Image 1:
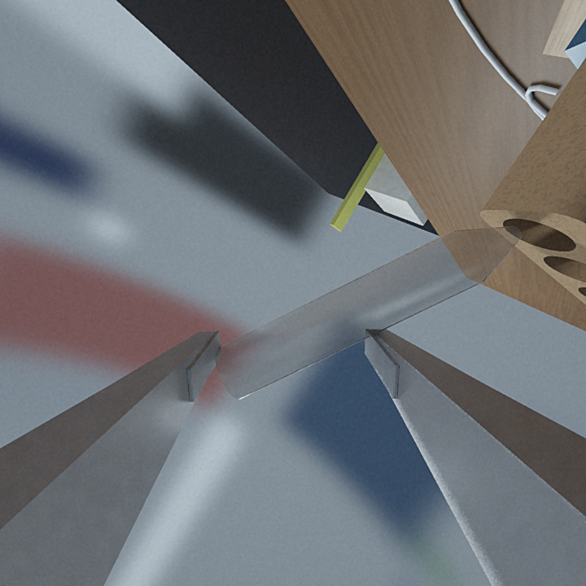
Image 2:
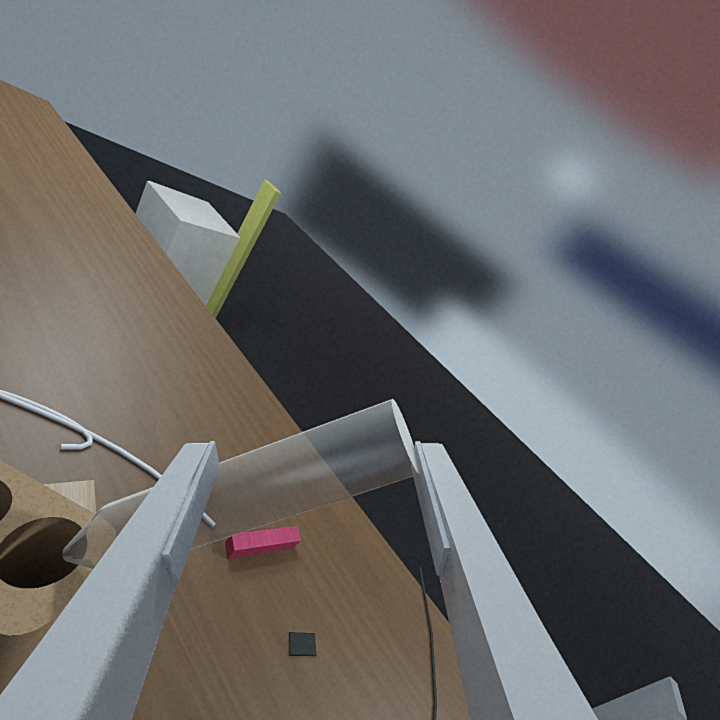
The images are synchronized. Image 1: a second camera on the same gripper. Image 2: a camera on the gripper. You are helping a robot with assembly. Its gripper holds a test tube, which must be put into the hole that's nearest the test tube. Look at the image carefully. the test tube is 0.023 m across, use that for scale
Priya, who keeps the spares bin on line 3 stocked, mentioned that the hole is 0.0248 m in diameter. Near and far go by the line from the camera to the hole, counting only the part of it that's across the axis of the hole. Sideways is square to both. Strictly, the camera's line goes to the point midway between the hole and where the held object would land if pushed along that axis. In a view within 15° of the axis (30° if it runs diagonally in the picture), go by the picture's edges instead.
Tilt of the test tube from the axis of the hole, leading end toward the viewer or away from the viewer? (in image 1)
Away

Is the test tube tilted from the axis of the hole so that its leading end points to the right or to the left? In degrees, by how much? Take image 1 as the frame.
26° right

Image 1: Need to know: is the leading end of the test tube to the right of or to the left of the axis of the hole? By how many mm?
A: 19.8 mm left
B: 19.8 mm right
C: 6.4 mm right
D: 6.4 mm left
D

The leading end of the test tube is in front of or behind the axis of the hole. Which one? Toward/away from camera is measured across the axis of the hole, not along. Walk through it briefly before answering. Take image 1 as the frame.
Image 1: leading end at [515, 232], hole at [536, 235]
Image 2: leading end at [70, 552], hole at [43, 550]
Let g be the gap along the axis, d the offset away from image 1's camera, and s the offset to the right in image 1
s ≈ -6.4 mm
In image 1 it looks 1.8 mm out along the axis: 0.95 g + 0.32 d + 0.01 s = 1.8
In image 2 it looks -0.4 mm out along the axis: 0.46 g + 0.83 d - 0.32 s = -0.4
Solving: g = 3.6 mm, d = -5.0 mm
So: In front
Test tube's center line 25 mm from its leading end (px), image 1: [454, 262]
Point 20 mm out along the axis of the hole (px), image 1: [504, 279]
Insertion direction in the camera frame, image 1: [0.50, -0.85, -0.16]
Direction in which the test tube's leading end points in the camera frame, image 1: [0.89, -0.45, -0.08]
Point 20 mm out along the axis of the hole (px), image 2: [57, 518]
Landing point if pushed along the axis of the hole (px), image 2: [68, 557]
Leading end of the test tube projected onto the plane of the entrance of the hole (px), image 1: [521, 224]
